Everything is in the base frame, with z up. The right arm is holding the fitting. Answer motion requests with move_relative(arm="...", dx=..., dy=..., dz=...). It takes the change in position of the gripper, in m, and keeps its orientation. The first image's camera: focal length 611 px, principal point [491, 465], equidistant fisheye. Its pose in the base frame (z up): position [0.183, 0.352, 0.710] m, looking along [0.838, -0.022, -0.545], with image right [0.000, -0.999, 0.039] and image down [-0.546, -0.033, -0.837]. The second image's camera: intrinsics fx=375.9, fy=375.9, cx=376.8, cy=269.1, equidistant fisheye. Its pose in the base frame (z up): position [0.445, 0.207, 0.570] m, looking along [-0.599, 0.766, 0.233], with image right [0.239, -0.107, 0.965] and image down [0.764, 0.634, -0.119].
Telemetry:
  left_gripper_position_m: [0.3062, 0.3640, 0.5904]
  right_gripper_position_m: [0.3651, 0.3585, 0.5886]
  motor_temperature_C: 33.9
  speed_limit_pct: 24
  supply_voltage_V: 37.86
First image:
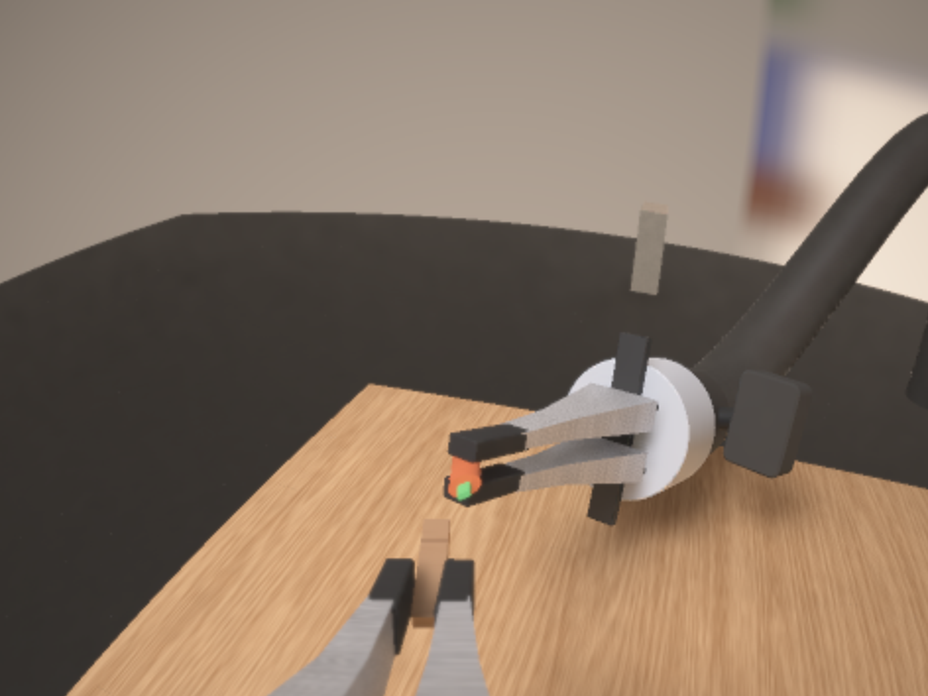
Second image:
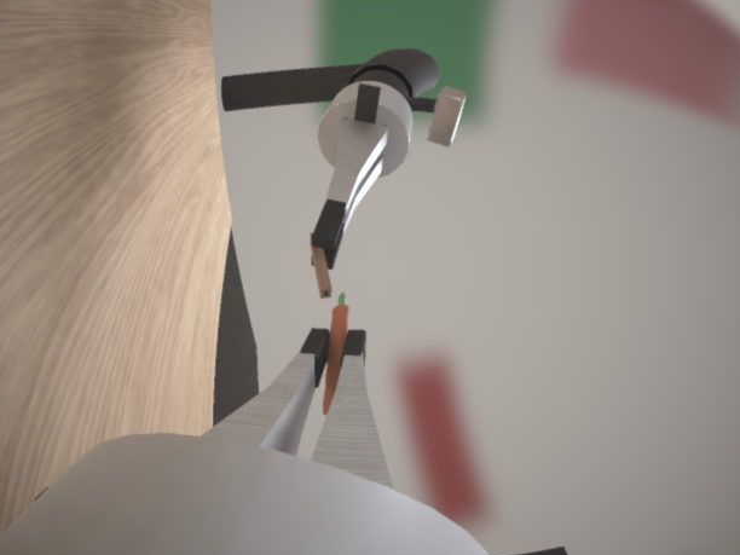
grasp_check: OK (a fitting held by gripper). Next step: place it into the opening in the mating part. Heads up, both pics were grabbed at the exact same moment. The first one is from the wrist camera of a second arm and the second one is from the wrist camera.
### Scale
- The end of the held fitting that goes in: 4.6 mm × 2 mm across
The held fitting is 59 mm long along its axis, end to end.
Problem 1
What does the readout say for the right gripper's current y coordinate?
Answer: 0.3585
